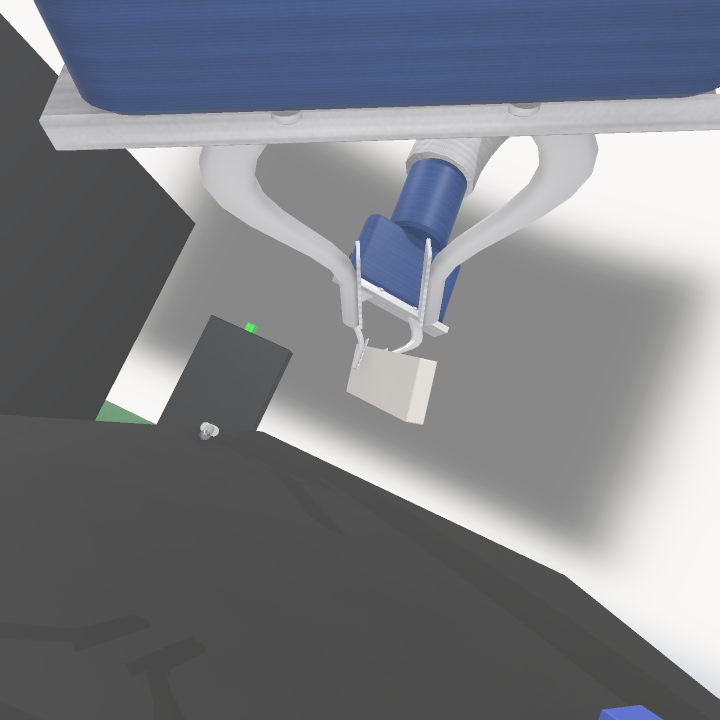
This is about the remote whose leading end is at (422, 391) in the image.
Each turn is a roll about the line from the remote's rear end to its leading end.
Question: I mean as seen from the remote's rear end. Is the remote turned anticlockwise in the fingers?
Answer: No
